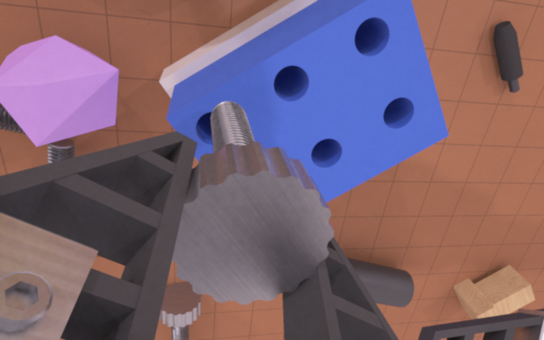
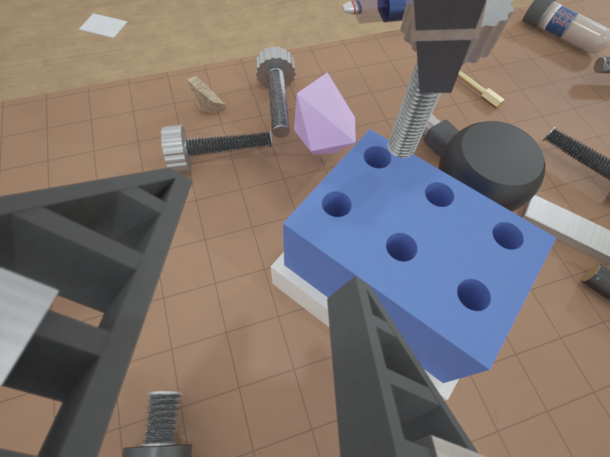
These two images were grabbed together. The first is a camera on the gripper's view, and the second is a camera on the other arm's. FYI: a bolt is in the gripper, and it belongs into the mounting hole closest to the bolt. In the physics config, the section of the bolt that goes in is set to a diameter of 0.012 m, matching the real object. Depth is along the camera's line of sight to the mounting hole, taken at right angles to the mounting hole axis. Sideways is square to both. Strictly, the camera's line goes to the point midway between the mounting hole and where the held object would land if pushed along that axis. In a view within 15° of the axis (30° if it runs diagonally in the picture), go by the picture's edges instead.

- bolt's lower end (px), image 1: (228, 117)
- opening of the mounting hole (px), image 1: (213, 128)
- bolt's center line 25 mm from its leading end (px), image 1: (234, 148)
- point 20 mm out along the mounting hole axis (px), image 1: (216, 151)
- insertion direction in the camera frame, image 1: [-0.18, -0.46, 0.87]
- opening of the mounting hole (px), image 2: (377, 157)
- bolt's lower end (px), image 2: (400, 148)
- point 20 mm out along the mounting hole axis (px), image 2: (387, 126)
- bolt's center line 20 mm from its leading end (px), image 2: (414, 114)
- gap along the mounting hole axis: 8.6 mm
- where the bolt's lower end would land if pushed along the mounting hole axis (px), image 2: (395, 160)
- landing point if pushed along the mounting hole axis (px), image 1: (226, 109)

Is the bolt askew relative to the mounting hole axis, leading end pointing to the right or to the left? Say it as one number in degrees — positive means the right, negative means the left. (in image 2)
0

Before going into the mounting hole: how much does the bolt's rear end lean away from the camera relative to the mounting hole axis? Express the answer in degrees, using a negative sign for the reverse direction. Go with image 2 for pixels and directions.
0

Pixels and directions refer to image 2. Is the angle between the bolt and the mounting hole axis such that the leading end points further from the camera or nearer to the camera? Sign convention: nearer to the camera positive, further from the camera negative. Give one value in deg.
0

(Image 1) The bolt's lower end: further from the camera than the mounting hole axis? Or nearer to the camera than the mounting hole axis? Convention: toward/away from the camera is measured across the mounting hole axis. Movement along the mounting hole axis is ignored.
nearer

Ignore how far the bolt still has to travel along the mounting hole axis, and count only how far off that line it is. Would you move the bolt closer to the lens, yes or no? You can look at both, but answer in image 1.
No
